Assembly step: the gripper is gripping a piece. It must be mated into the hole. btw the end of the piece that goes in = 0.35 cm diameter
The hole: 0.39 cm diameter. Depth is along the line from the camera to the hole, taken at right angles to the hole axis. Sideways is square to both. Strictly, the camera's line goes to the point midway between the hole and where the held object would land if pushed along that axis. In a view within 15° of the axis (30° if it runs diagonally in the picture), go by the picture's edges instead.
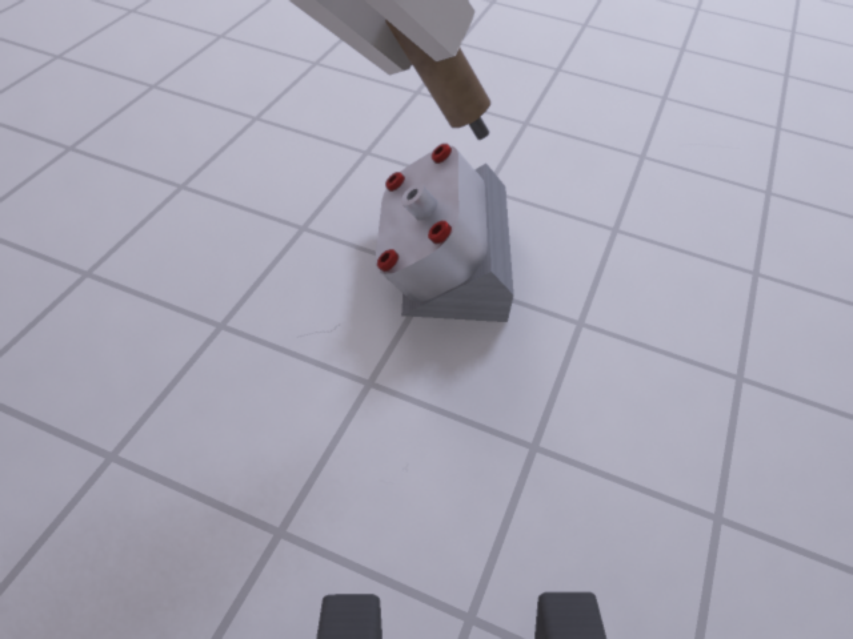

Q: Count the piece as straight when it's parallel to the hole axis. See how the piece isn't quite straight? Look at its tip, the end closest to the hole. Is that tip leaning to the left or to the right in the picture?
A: Left
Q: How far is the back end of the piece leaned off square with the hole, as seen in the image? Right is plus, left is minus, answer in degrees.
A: 8°
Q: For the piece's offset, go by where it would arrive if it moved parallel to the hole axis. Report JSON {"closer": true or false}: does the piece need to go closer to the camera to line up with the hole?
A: {"closer": false}
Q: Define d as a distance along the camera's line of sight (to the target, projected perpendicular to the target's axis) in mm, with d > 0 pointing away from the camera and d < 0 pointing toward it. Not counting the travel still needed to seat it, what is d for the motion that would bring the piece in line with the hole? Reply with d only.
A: 18.0
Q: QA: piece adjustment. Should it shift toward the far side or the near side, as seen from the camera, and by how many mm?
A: Far side, 18.0 mm
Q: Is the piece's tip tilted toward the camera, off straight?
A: Yes.
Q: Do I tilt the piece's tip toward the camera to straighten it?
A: No.
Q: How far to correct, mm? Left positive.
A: 23.0 mm
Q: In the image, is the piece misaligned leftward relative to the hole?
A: No
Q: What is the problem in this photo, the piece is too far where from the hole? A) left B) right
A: B
